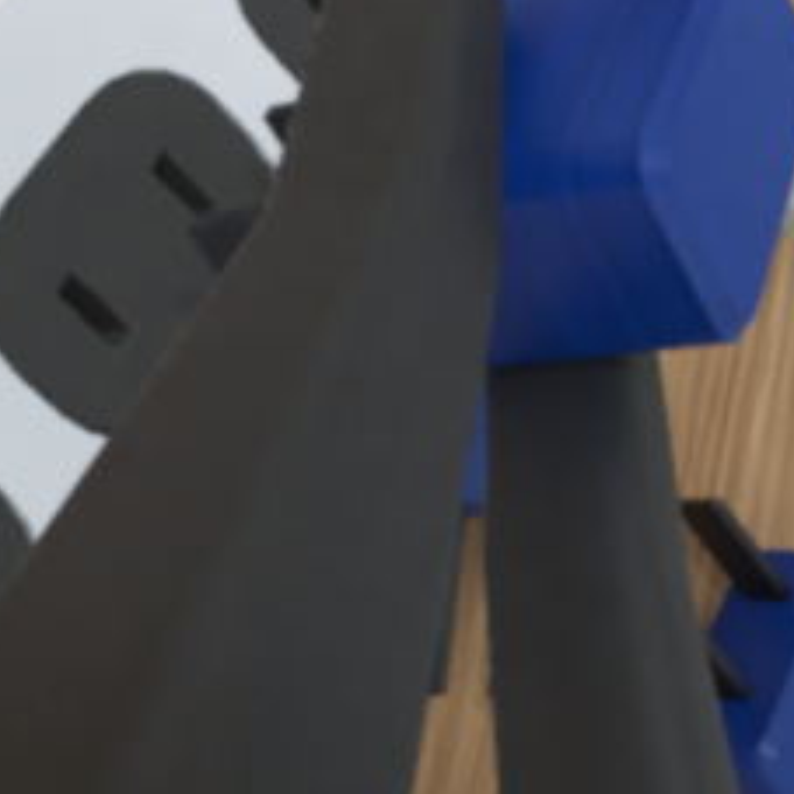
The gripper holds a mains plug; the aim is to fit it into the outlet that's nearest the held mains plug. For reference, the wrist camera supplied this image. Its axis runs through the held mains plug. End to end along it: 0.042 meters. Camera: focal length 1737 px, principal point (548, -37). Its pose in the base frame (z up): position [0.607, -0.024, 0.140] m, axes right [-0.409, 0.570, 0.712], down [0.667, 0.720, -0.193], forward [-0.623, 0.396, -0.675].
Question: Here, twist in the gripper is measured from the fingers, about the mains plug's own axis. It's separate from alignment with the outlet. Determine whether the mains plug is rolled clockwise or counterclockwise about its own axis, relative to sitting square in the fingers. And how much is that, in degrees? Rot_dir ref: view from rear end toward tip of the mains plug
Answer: 0°

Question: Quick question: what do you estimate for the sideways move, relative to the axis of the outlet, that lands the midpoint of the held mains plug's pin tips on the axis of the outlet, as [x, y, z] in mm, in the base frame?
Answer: [3.2, 0.7, 0.0]

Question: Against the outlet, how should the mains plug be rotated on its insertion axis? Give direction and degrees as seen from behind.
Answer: Anticlockwise 5°

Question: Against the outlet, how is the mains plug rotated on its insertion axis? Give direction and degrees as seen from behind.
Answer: Clockwise 5°

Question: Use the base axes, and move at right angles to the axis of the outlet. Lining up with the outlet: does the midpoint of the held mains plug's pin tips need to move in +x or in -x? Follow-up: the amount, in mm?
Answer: 3 mm +x

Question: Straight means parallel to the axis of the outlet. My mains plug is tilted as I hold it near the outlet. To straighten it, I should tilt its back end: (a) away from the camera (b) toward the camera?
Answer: b

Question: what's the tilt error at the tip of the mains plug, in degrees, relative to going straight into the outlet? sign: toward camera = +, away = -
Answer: +15°

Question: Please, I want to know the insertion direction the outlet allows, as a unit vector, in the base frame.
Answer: [0.00, 0.00, -1.00]

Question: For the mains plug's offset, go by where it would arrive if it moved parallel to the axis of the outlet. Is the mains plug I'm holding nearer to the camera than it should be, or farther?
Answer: It's farther than it should be.

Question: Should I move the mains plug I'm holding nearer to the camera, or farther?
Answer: I should move it nearer.
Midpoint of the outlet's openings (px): (143, 247)
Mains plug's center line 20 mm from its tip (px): (469, 160)
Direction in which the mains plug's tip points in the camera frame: [-0.86, 0.19, 0.47]

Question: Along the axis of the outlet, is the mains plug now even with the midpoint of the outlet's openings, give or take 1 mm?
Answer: No
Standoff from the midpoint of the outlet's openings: 12 mm
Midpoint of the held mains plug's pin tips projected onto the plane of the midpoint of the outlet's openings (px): (160, 211)
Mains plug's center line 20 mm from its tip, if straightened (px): (422, 166)
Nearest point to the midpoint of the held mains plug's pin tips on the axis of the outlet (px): (230, 235)
